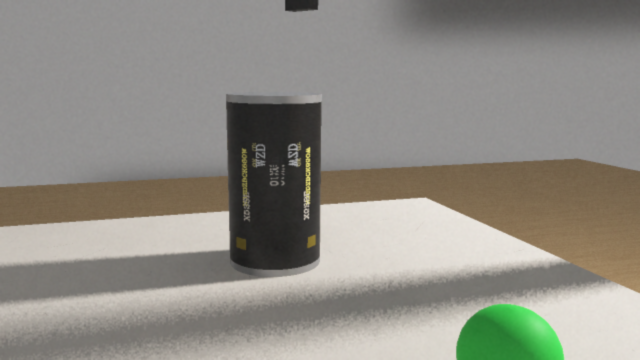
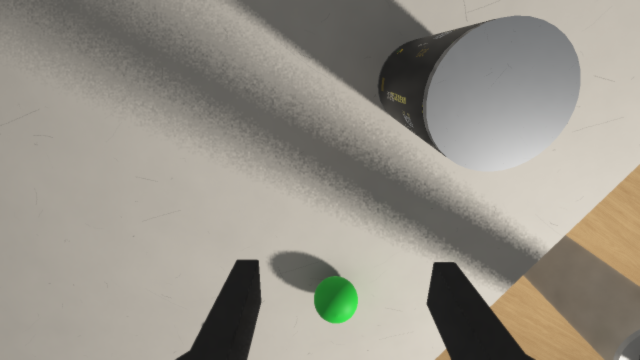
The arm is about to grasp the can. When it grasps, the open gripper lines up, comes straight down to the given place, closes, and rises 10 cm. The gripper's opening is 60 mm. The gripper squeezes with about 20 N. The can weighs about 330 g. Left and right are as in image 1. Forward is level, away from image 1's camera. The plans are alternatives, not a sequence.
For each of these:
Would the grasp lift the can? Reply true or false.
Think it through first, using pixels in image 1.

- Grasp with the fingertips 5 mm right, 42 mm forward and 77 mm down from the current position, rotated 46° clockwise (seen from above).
Open fingertips: [225, 143] and [322, 143]
Their height above the table: 94 mm
Way in: clear.
Between the pads: nothing. They close 7 mm to the side of it.
Answer: false

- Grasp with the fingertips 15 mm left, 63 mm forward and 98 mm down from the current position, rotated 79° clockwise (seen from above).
Open fingertips: [211, 166] and [285, 174]
Their height above the table: 73 mm
Way in: clear.
The fingers overlap it by 49 mm from their tips.
They meet a corner or a slope.
That's too steep for friction to hold.
Answer: false
